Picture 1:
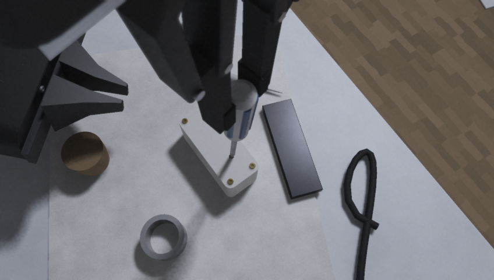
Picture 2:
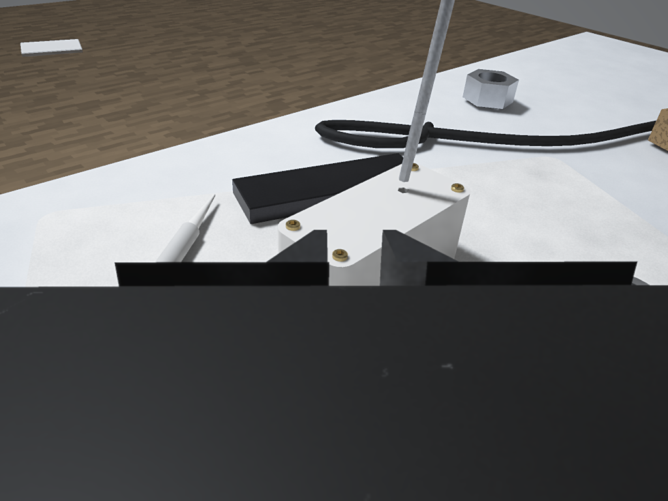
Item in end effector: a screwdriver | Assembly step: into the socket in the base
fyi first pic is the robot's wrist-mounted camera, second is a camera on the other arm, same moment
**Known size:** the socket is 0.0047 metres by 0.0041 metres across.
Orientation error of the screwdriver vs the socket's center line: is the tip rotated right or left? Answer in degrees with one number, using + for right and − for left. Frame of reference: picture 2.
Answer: -5
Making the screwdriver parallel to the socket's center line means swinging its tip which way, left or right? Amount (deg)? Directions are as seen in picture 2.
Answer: Right, 5°
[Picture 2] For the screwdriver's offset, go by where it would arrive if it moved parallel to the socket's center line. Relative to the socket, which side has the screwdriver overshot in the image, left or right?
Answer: Left
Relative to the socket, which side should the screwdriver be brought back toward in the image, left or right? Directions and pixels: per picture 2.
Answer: Right
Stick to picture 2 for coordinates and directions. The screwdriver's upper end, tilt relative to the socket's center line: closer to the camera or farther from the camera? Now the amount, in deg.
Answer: Farther, 4°
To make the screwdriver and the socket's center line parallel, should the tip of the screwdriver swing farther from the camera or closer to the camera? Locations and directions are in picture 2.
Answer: Farther
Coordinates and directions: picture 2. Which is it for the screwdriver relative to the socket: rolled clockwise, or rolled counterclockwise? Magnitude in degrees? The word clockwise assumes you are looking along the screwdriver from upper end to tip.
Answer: Hard to tell from this view: probably between 8° clockwise and 34° counterclockwise. I'd look again from closer, or from another side.
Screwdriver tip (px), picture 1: (232, 154)
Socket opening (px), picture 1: (231, 156)
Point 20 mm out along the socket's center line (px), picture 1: (231, 148)
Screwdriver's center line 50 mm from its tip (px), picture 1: (234, 139)
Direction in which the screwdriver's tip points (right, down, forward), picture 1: [-0.07, 0.26, 0.96]
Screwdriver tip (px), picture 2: (403, 180)
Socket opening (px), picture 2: (403, 190)
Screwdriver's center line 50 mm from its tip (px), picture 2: (435, 49)
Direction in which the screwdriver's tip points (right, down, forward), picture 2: [-0.15, 0.83, 0.54]
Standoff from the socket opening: 4 mm
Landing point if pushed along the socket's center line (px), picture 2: (402, 189)
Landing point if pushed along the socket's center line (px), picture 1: (232, 156)
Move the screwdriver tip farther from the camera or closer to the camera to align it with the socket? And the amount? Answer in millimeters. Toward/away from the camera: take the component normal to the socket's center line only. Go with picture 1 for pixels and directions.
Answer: 0 mm
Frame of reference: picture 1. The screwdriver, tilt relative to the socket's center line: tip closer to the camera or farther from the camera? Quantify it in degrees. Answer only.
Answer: Farther, 6°
